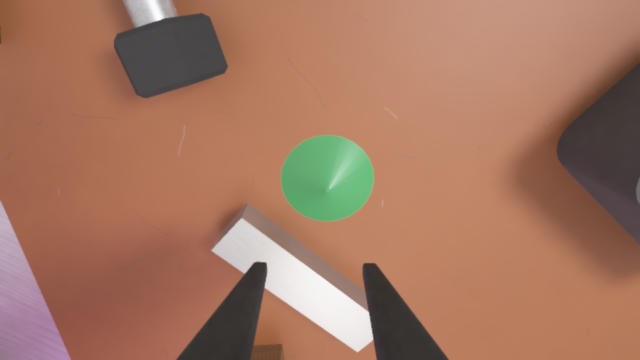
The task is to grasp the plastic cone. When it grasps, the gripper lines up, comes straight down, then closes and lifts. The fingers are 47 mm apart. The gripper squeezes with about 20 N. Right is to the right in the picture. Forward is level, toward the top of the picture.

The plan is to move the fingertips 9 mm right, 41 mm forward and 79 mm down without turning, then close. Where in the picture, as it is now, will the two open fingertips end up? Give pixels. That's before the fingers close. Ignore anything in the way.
[294, 142] and [365, 143]

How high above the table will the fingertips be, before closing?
14 mm

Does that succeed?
No.

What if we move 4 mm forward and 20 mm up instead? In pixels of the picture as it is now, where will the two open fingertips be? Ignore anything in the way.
[260, 287] and [368, 288]
